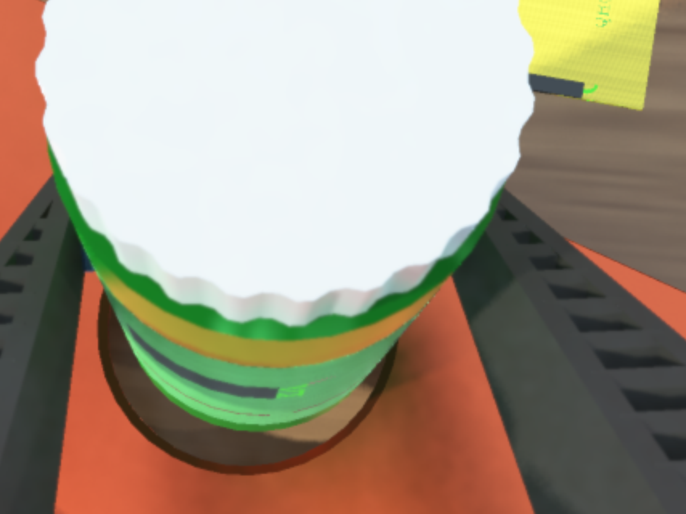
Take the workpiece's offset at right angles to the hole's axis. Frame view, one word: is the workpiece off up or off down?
up

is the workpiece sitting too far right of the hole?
yes

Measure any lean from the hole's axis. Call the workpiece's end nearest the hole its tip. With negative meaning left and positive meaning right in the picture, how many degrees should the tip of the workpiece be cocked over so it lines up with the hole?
7°

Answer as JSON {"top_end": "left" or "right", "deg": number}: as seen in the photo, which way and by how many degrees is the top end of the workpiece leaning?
{"top_end": "right", "deg": 7}
